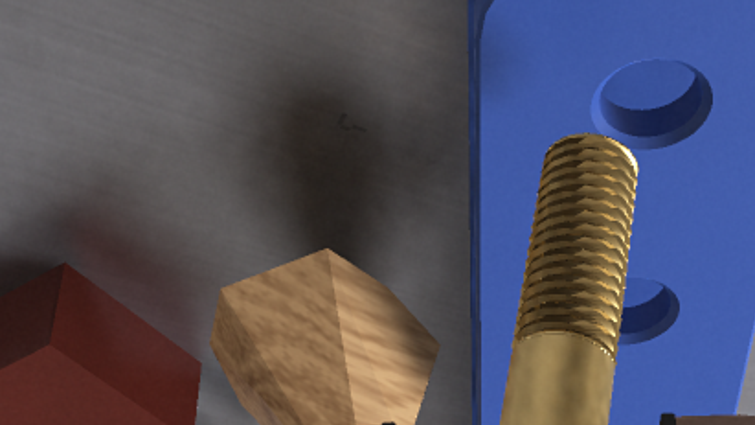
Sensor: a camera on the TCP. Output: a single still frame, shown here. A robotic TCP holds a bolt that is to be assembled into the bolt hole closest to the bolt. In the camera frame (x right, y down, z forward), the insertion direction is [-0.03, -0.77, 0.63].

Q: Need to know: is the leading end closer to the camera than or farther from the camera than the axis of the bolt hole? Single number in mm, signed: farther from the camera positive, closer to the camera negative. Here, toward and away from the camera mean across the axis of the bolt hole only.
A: -3.0

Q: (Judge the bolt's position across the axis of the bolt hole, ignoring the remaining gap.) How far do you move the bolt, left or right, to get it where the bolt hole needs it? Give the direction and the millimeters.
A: 5.7 mm right

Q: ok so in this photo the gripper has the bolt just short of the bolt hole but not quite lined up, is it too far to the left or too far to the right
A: too far to the left

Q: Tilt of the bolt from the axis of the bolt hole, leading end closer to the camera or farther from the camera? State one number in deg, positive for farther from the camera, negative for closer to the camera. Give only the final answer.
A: -2

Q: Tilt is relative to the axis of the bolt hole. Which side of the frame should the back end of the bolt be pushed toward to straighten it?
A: Right

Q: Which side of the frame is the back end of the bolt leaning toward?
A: Left
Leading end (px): (590, 163)
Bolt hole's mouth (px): (651, 105)
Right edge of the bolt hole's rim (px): (703, 97)
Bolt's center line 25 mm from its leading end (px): (554, 420)
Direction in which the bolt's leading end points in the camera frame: [0.15, -0.80, 0.58]

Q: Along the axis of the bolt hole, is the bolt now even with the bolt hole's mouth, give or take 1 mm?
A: No
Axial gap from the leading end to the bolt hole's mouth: 9.0 mm
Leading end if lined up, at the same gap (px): (663, 178)
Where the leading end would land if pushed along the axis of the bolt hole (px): (582, 89)
